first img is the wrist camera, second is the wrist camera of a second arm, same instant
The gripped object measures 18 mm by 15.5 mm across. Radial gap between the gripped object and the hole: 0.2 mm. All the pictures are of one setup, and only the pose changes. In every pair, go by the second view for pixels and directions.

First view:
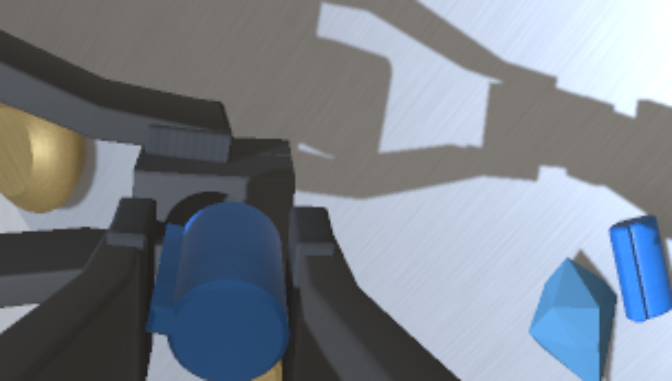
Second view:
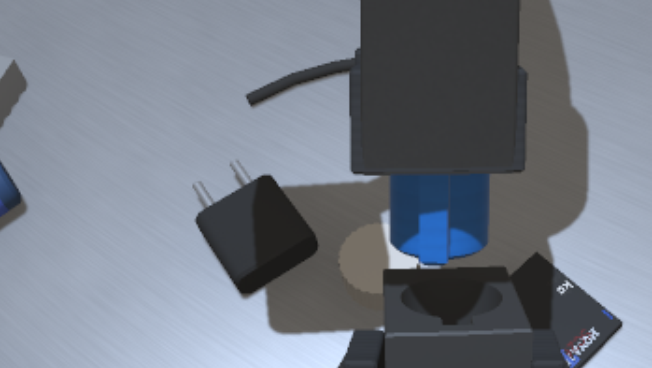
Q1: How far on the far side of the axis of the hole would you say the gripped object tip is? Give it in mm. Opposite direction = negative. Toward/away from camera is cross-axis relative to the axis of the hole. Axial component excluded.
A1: +3
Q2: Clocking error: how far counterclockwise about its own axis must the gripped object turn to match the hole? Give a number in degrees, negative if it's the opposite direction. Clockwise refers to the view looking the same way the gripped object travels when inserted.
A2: +9
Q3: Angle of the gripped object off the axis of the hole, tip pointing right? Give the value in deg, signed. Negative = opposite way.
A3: 0
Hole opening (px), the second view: (451, 296)

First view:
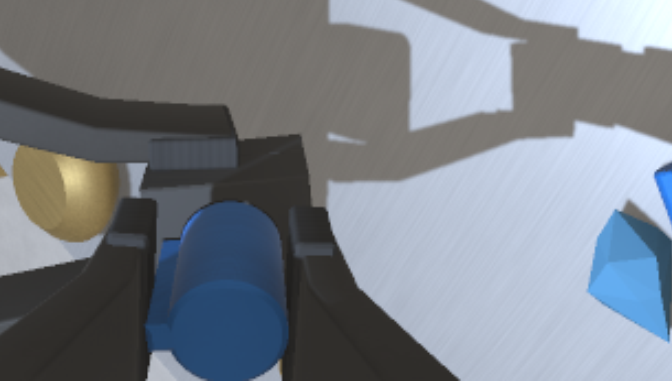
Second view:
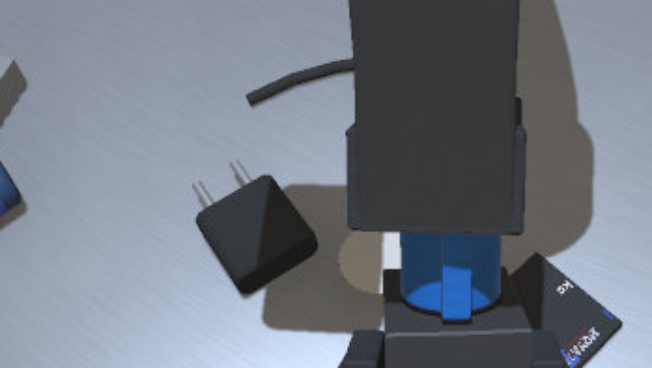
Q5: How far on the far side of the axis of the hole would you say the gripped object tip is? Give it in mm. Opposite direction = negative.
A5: 0
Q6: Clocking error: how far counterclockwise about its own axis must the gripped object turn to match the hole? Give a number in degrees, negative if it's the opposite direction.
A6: 0
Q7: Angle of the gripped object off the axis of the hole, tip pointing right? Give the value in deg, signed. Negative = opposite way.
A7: 0
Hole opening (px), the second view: (451, 296)

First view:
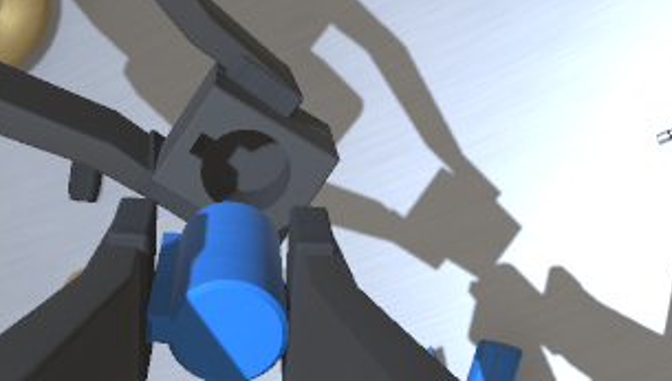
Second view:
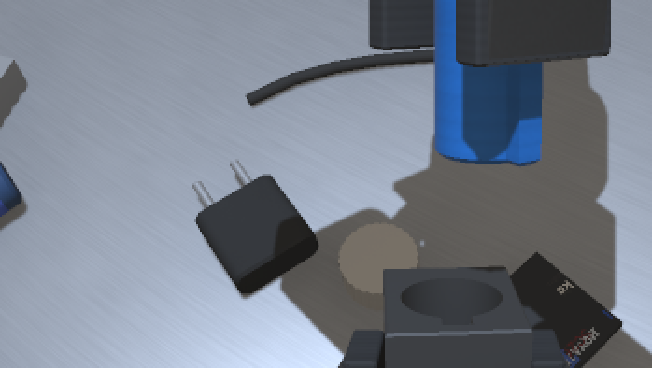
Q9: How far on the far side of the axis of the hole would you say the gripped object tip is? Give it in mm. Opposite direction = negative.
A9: +1
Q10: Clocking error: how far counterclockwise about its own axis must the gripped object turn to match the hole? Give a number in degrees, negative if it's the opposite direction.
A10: -29
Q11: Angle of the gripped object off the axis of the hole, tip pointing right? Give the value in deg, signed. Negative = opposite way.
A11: 0
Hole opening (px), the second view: (451, 296)

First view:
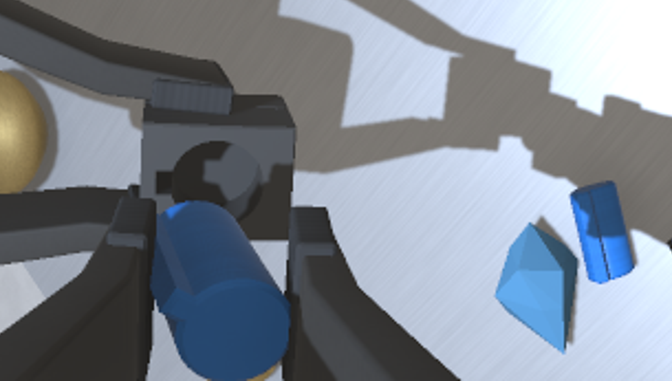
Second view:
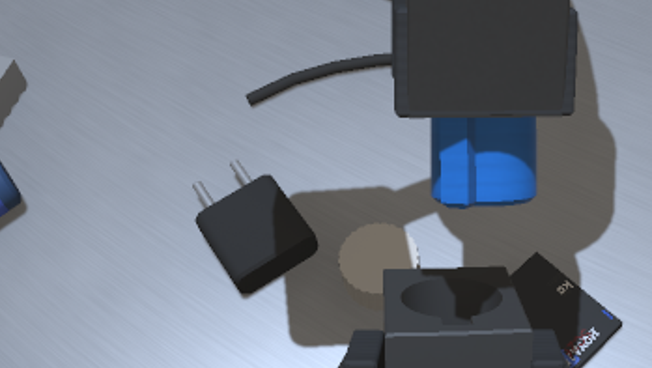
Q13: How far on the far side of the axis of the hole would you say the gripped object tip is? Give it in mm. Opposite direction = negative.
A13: -4
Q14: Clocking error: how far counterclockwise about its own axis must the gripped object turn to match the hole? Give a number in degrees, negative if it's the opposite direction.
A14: +30
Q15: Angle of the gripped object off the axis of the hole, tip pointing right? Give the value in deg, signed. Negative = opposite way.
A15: +1
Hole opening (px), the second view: (451, 296)
